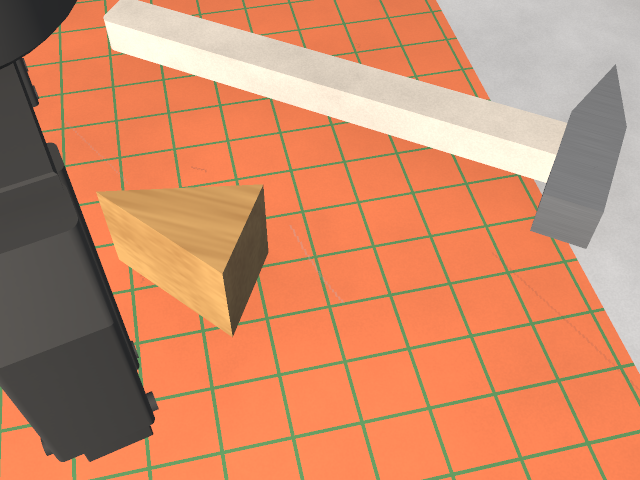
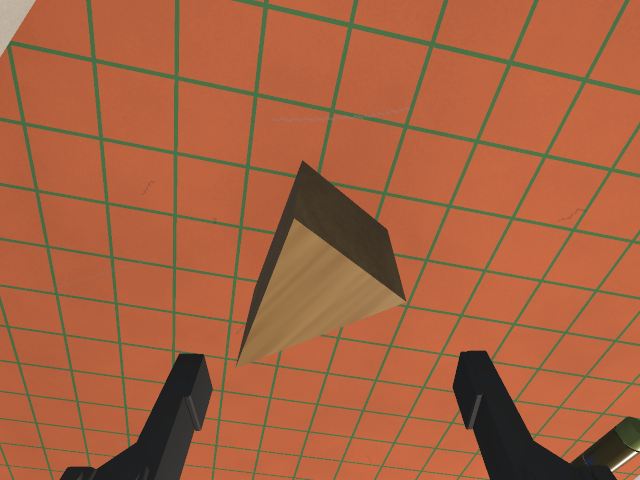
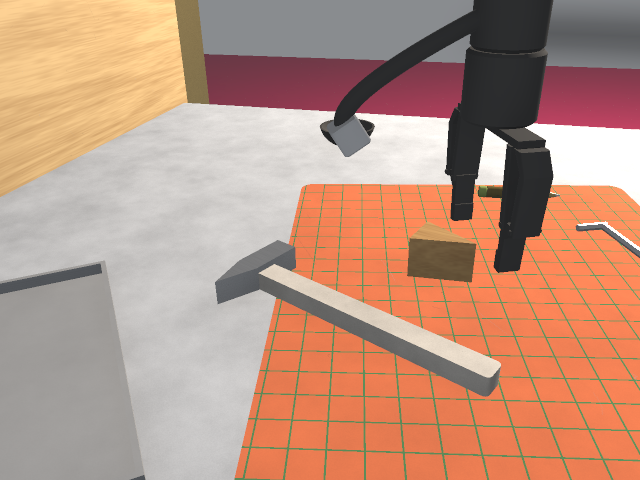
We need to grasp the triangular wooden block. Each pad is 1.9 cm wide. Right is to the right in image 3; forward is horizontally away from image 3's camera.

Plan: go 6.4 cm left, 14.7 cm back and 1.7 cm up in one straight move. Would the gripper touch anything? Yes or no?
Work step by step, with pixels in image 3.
Path of the gripper's tip: (481, 241) to (442, 324)
Height above the table: 2.3 cm to 4.0 cm
After 5.1 cm, a finger hits the triangular wooden block at (443, 228).
Answer: Yes
